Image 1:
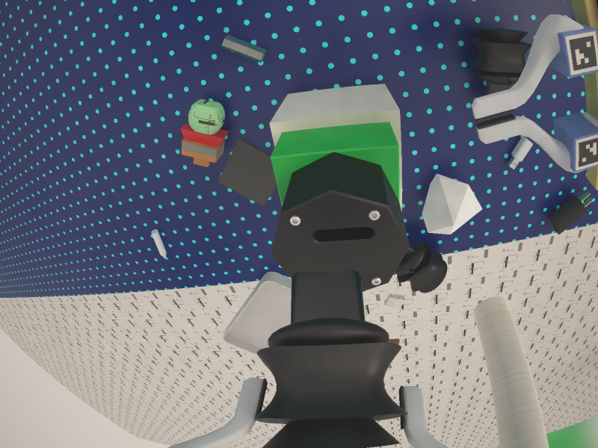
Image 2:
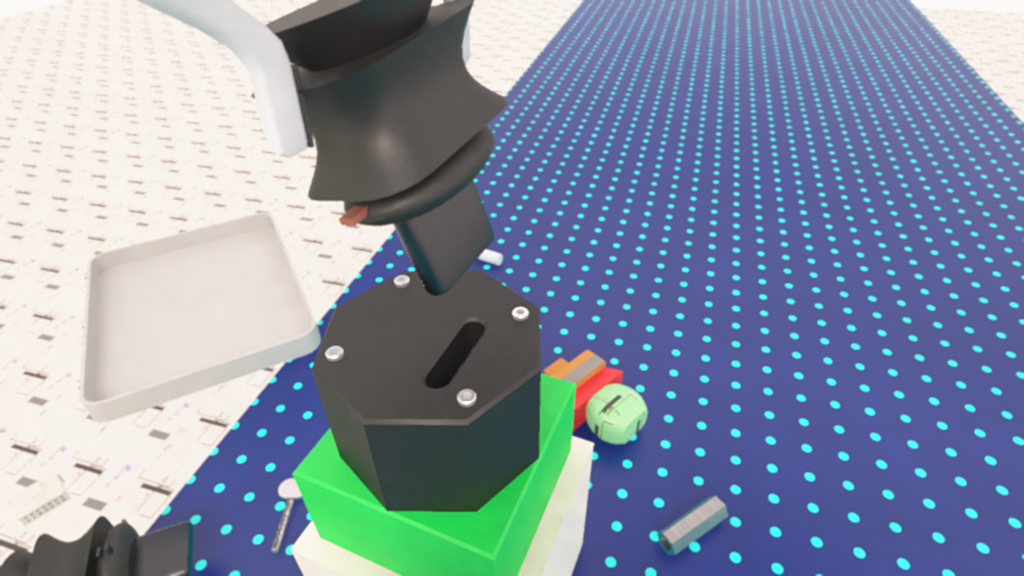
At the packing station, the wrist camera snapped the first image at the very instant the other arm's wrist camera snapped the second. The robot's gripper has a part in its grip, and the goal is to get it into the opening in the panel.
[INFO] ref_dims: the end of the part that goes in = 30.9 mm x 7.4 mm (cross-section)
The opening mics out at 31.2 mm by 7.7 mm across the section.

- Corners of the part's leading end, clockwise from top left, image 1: [293, 272], [359, 270], [357, 277], [294, 280]

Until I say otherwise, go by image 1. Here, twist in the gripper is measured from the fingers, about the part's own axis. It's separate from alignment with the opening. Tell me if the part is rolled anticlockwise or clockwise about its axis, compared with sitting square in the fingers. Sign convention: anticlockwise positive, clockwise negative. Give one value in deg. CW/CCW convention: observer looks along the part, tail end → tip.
-1
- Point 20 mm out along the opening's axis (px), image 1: [342, 262]

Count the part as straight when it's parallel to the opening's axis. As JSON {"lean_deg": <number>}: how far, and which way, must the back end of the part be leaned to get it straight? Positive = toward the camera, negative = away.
{"lean_deg": 16}

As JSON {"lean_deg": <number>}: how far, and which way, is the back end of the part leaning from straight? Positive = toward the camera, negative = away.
{"lean_deg": -16}
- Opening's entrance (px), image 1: [343, 235]

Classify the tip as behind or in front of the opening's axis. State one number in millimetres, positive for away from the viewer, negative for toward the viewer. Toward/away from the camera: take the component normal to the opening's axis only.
0
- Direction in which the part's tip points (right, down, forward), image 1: [0.01, -0.79, 0.61]
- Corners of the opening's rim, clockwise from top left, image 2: [467, 317], [488, 323], [443, 388], [420, 381]
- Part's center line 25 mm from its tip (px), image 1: [328, 328]

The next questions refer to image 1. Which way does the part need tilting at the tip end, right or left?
Right
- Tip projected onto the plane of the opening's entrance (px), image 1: [329, 235]

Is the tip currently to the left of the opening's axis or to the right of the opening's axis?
Left

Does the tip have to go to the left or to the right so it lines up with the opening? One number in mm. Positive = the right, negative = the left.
7
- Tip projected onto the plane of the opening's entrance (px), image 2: [469, 336]

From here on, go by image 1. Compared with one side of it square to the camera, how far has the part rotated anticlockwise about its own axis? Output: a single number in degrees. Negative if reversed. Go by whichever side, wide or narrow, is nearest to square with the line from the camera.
-1
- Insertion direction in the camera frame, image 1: [0.12, -0.59, 0.80]
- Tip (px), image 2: [462, 263]

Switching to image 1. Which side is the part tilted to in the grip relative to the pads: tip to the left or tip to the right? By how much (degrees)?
6 deg left
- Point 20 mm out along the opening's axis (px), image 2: [450, 301]
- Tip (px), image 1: [326, 275]
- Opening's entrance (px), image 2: [456, 350]

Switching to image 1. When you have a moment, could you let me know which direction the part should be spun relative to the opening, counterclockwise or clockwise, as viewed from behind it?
Counterclockwise

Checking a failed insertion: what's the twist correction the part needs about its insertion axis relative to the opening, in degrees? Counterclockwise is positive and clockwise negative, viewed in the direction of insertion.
7°
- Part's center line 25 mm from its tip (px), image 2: [430, 188]

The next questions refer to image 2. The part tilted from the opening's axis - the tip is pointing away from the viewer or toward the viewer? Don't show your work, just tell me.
Toward

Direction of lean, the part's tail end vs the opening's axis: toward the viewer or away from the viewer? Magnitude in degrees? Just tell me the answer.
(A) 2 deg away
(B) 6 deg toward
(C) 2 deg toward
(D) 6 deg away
D
